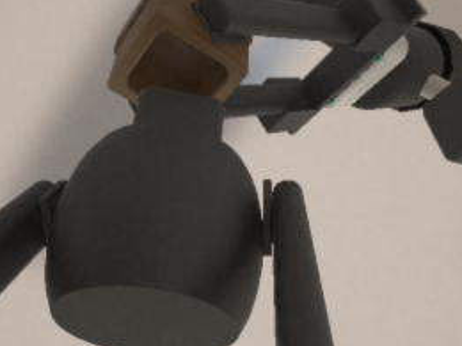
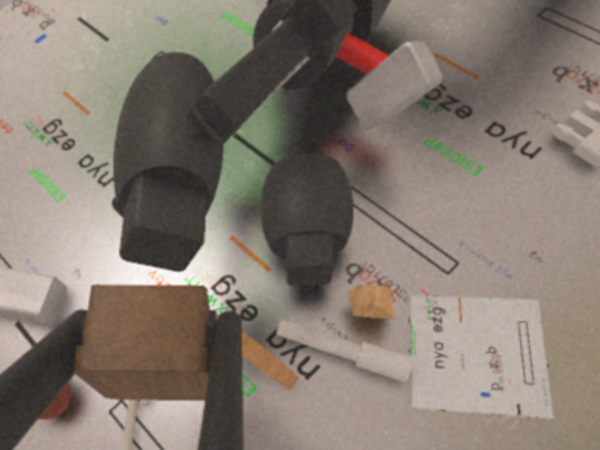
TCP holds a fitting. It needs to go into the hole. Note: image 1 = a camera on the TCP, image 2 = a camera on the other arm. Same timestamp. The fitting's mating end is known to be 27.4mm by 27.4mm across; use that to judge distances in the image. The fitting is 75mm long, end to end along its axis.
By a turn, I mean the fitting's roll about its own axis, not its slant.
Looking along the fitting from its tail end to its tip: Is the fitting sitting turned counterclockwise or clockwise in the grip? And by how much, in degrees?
14 degrees clockwise
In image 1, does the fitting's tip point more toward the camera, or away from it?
Away
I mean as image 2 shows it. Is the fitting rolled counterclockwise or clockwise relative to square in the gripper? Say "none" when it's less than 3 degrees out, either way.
Counterclockwise
